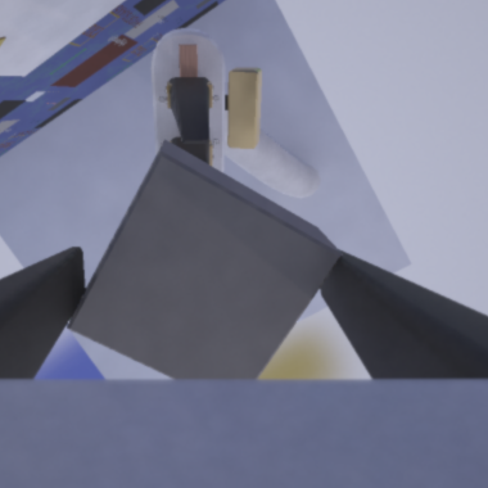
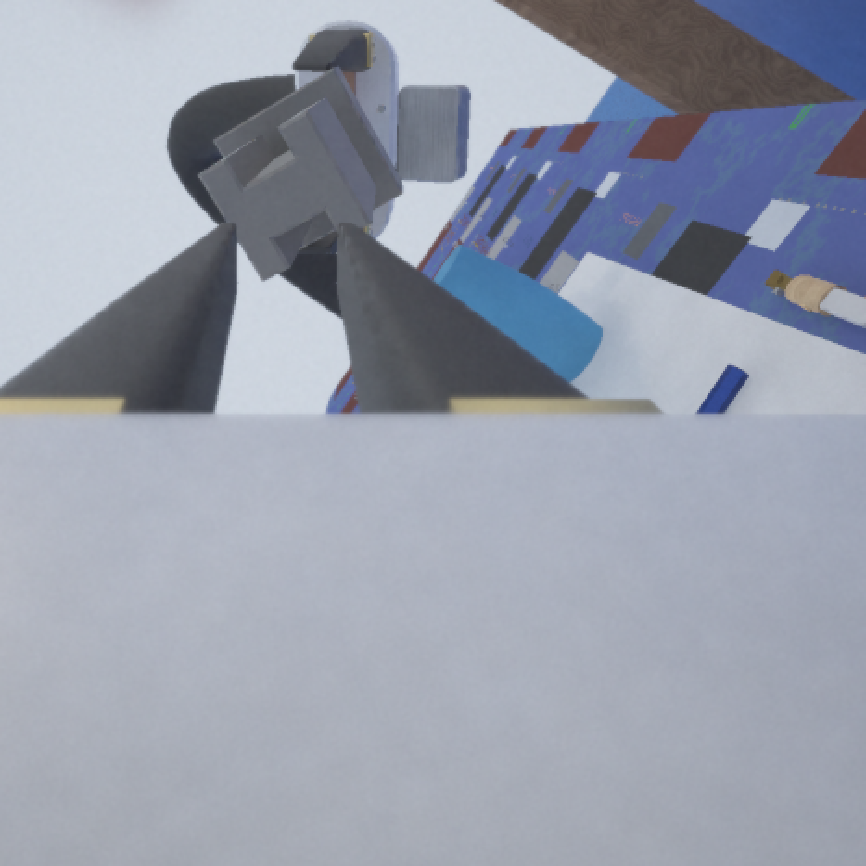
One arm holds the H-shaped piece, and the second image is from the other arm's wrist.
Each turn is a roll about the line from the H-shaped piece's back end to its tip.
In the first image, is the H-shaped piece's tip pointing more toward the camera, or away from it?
Away

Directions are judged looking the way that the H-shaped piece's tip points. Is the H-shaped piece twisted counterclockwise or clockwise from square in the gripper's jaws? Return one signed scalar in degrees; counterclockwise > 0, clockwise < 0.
-30

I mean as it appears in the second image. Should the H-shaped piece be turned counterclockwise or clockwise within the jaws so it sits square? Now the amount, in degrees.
Clockwise, 30°
